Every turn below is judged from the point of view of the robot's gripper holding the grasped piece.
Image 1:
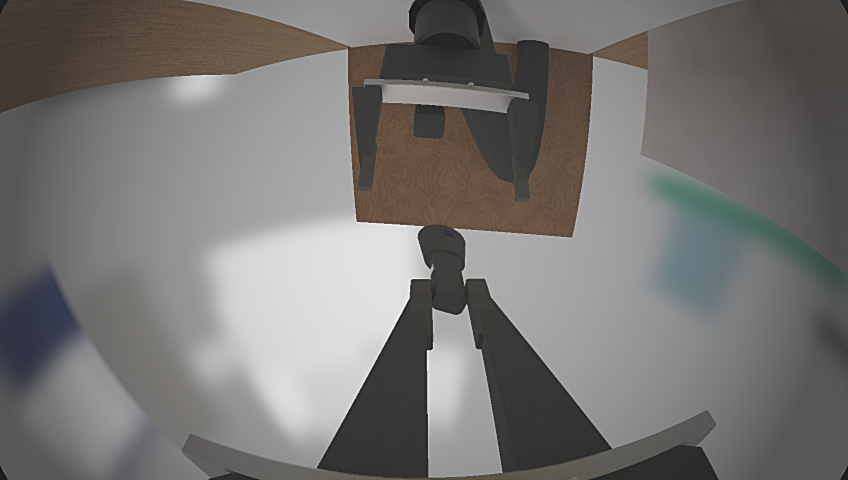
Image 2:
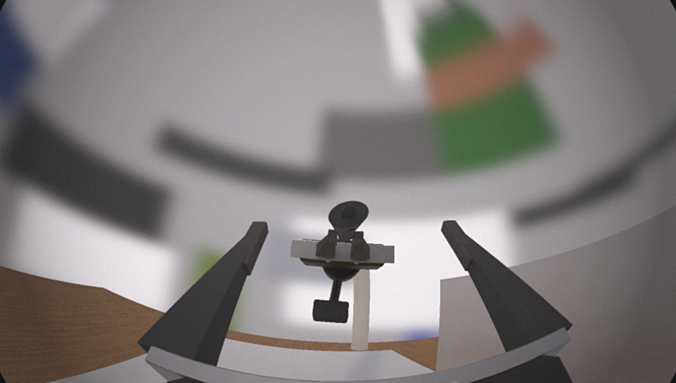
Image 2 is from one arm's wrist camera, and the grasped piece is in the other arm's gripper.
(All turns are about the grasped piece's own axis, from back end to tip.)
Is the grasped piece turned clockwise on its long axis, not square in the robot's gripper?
yes
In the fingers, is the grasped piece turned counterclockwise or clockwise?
clockwise
